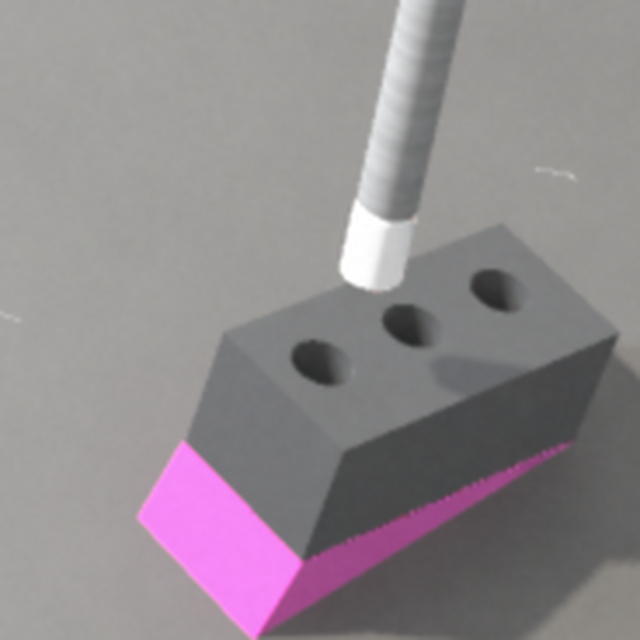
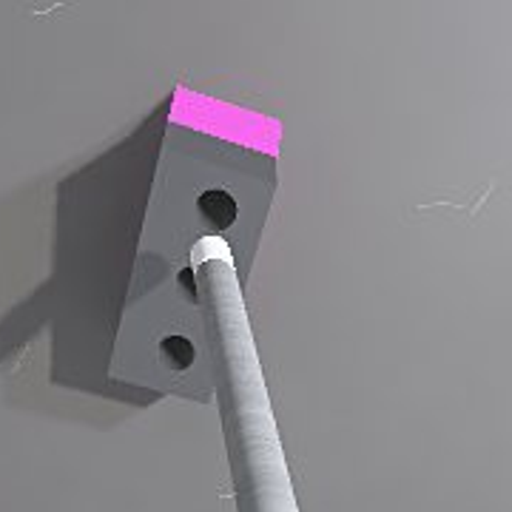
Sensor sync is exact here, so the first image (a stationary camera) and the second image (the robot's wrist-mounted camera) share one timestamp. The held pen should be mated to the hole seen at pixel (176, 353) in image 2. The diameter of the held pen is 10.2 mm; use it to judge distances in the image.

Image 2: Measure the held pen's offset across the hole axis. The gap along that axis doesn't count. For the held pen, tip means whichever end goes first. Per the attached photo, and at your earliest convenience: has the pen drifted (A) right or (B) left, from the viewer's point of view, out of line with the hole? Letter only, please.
A
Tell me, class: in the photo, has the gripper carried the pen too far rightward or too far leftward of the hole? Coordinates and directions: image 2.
It has carried it too far rightward.
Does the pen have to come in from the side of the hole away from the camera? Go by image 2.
No
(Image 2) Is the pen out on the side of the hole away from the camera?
No
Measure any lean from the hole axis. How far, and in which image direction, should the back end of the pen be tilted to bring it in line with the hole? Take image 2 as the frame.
8° to the left
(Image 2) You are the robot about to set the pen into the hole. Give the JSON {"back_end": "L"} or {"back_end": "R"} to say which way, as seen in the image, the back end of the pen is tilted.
{"back_end": "R"}
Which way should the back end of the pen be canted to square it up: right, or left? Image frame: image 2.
It should be canted left.
